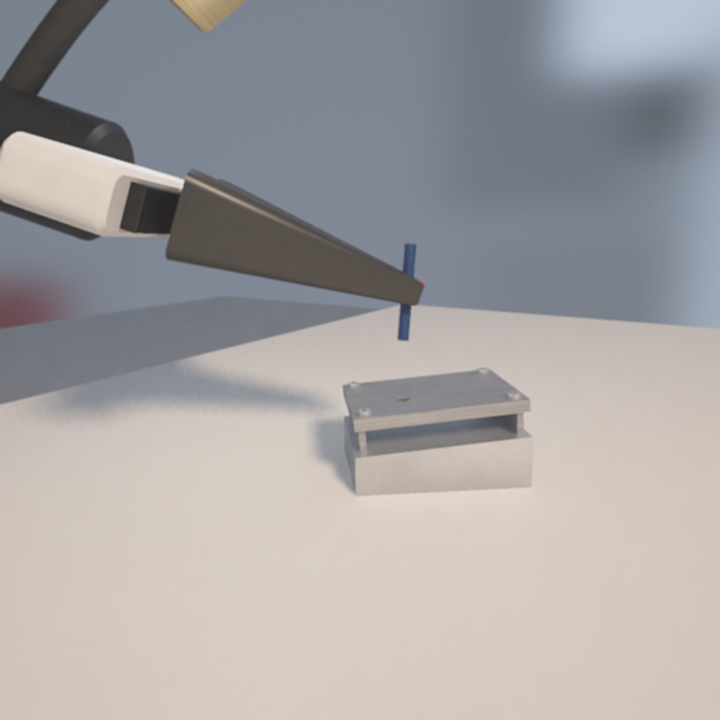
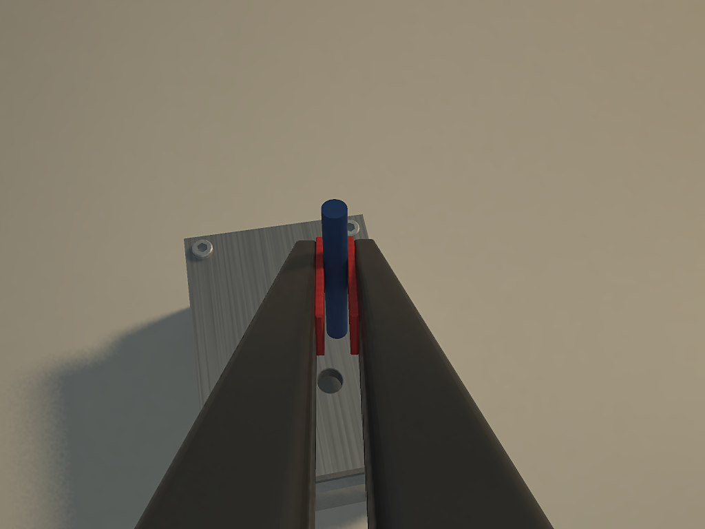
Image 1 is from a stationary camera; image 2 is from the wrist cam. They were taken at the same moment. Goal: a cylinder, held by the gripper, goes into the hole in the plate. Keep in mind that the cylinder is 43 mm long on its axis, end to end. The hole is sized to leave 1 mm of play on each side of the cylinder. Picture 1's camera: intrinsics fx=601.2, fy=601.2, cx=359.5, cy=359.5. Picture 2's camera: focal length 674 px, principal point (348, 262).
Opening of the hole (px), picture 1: (402, 399)
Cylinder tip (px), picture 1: (403, 339)
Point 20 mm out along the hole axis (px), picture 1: (399, 358)
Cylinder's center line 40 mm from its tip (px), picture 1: (410, 251)
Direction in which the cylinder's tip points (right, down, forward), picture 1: [-0.06, 0.98, 0.20]
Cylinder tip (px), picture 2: (337, 329)
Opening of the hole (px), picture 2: (329, 380)
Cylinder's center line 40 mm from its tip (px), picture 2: (334, 220)
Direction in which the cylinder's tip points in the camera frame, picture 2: [0.00, 0.63, 0.78]
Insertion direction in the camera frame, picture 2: [-0.05, 0.51, 0.86]
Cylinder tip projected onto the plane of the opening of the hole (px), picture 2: (333, 373)
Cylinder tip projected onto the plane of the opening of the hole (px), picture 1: (407, 399)

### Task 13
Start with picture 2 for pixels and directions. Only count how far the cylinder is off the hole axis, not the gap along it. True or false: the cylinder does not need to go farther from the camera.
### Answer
True

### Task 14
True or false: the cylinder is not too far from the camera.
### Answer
False

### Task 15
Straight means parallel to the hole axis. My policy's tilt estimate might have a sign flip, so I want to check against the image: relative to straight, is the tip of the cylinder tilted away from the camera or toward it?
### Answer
The tip is tilted toward the camera.

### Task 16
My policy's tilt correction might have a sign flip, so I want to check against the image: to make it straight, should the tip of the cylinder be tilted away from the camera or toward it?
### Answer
The tip should be tilted away from the camera.
